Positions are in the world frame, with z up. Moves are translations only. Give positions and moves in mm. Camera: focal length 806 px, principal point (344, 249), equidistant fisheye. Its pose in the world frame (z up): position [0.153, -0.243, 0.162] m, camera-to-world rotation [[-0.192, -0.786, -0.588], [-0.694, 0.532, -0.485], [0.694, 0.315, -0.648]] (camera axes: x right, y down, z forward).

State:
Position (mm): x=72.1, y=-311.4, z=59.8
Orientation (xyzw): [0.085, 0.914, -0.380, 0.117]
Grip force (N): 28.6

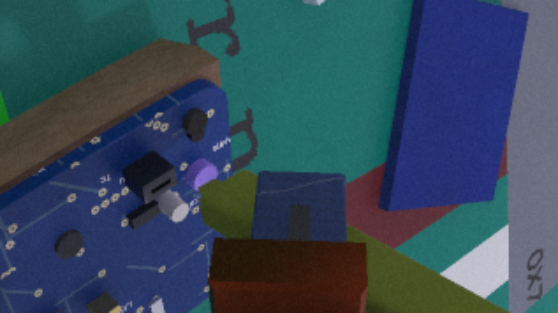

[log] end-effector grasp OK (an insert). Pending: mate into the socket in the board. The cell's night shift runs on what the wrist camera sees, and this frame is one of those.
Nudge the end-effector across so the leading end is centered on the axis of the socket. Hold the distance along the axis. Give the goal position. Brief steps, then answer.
Now at x=72.1, y=-311.4, z=59.8
Move by x=-0.1, y=6.7, z=0.0
x: 72.1 - 0.1 = 72.0
y: -311.4 + 6.7 = -304.7
z: 59.8 + 0.0 = 59.8
Final answer: x=72.0, y=-304.7, z=59.8
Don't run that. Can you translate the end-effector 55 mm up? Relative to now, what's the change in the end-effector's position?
x=0.0, y=0.0, z=55.0
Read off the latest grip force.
28.6 N
